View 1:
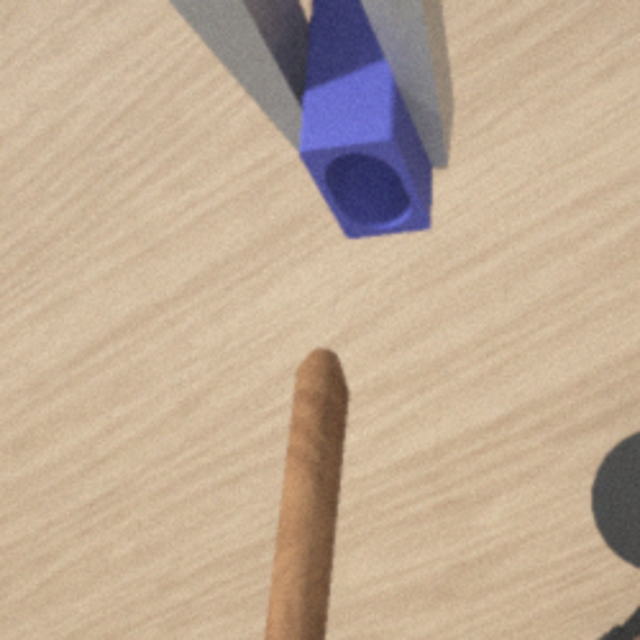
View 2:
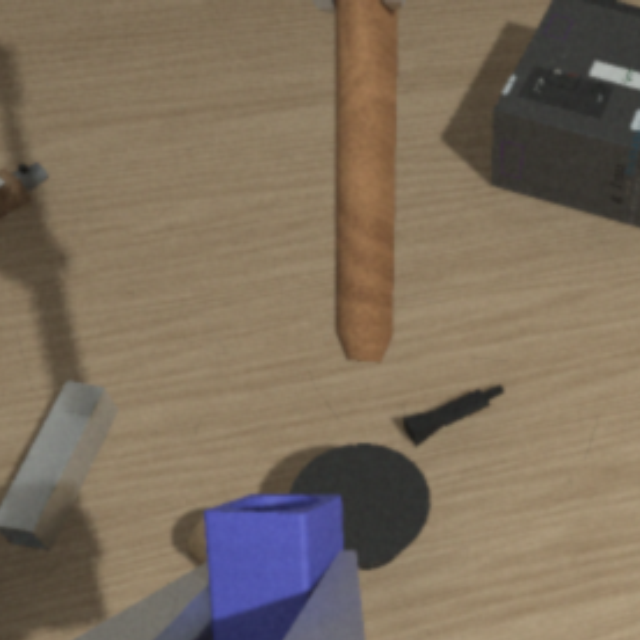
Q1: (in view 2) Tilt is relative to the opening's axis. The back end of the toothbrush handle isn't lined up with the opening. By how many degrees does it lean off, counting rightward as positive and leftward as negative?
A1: +2°
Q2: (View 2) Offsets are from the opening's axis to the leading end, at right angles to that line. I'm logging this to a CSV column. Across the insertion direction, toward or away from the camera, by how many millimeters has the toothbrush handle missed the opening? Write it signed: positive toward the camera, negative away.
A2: -7
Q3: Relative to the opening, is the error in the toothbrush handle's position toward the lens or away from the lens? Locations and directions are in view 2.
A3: Away from the lens
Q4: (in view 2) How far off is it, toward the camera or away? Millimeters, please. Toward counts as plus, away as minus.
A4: -7 mm
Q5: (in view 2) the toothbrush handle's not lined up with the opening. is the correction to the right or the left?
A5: to the left
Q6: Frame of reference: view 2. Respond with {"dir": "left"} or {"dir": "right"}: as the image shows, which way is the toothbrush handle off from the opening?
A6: {"dir": "right"}
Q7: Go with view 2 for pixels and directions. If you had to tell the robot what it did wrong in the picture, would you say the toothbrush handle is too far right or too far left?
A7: I'd say it's too far right.
